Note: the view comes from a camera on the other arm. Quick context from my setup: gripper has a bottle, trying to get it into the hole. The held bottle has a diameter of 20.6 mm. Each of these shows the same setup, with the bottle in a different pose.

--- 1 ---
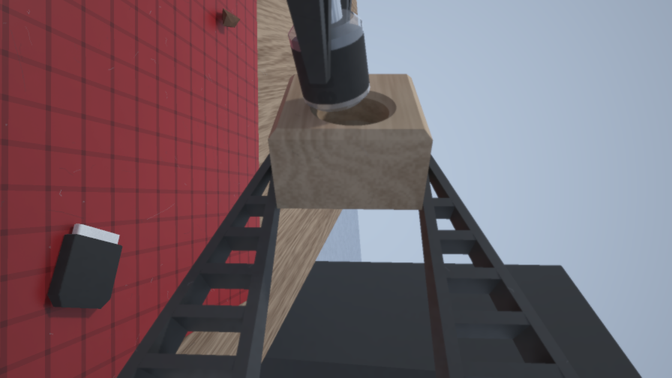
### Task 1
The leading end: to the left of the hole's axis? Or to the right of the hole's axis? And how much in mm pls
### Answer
left, 4.8 mm
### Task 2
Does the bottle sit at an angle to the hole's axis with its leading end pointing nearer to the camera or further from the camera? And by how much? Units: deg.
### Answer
further, 5 degrees
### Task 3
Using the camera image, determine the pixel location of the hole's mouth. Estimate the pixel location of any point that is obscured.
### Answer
(353,105)
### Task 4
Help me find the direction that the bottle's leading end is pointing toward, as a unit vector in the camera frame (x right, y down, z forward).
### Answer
[0.16, 0.74, 0.65]

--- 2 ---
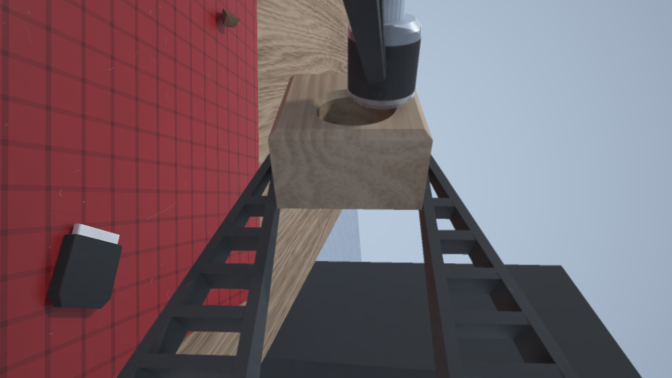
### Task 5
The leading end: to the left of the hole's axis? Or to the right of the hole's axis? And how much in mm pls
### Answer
right, 8.4 mm
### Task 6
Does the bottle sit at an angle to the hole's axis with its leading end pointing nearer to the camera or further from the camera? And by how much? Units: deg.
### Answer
0 degrees
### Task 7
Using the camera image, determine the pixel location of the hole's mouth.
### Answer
(353,105)
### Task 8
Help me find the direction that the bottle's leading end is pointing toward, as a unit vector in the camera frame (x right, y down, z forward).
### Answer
[0.01, 0.80, 0.60]

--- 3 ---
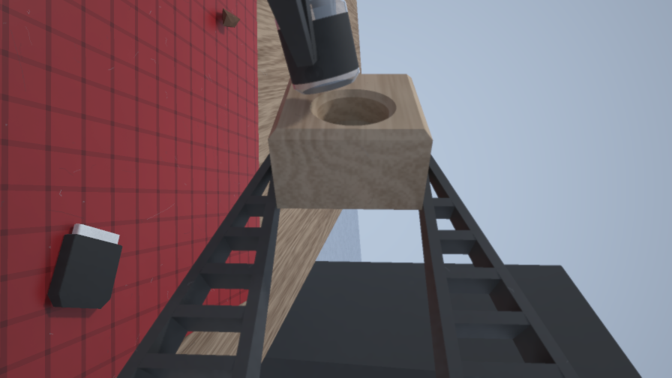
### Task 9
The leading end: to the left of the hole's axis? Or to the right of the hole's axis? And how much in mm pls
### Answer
left, 7.6 mm
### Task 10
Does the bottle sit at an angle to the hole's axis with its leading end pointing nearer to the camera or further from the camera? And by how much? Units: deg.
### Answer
nearer, 13 degrees
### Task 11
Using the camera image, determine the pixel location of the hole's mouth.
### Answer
(353,105)
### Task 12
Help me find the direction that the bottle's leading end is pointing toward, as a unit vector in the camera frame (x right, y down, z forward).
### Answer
[0.23, 0.89, 0.40]
